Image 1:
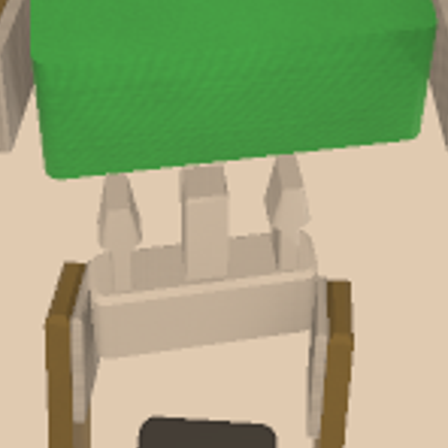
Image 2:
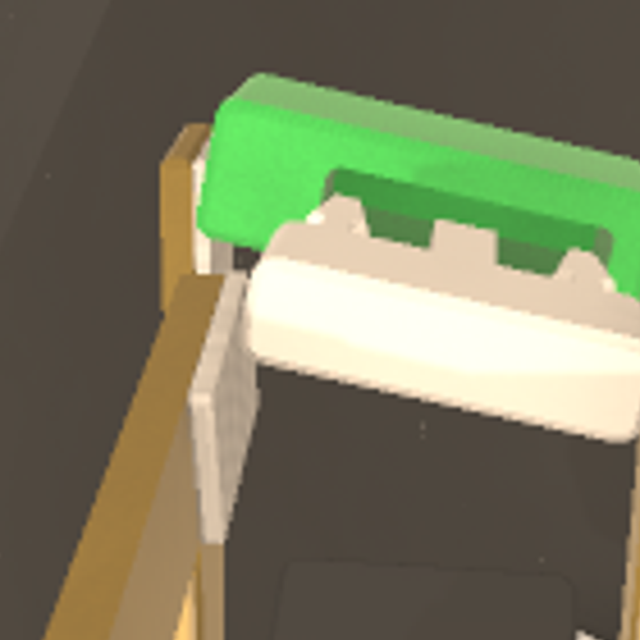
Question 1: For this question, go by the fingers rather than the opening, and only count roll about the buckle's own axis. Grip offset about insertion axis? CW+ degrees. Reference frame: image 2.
+13.1°
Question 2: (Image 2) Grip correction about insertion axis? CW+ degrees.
-13.1°
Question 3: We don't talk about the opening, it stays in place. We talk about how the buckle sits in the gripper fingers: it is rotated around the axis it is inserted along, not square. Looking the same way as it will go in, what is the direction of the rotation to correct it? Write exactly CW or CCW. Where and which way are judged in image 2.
CCW
